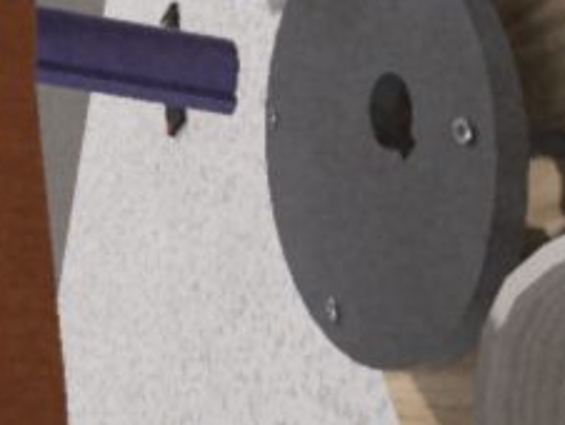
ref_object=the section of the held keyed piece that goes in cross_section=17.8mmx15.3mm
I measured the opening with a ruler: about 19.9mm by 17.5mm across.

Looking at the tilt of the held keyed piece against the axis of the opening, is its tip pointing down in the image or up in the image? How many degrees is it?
down, 1 degree

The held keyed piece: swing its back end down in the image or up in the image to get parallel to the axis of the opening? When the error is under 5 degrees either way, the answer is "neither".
neither

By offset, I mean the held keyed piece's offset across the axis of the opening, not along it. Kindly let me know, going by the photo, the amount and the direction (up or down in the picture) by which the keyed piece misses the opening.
Up, 3 mm

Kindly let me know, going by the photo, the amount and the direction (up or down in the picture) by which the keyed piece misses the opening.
Up, 3 mm

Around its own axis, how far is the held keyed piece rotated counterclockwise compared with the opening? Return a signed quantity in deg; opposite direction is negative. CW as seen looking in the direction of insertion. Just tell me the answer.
2

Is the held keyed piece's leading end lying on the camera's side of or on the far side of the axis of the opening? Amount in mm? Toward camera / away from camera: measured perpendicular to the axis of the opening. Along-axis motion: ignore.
camera's side, 5 mm

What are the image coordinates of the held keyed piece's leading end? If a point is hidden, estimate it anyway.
(226, 73)

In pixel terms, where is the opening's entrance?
(389, 111)

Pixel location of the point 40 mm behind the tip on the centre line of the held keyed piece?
(48, 43)

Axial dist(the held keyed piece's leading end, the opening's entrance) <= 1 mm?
no

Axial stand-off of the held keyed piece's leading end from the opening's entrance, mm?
41 mm

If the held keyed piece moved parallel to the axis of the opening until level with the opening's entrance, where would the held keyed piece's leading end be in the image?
(403, 99)

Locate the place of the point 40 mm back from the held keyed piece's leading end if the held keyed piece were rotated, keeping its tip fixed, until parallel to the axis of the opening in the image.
(48, 47)
